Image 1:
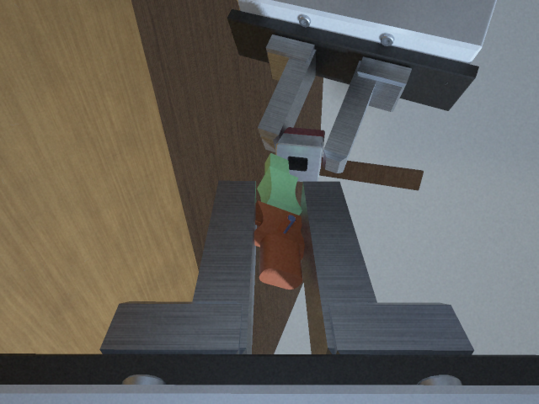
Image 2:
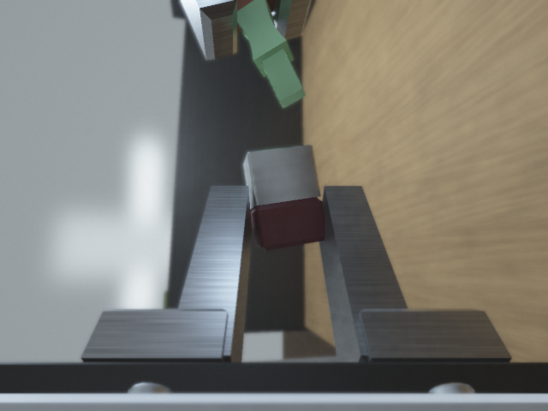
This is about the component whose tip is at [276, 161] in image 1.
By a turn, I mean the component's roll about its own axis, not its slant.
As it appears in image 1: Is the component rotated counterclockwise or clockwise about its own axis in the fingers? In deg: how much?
Clockwise, 25°
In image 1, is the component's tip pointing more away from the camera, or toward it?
Away
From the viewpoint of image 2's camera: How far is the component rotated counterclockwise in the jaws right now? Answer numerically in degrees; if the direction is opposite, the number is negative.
25
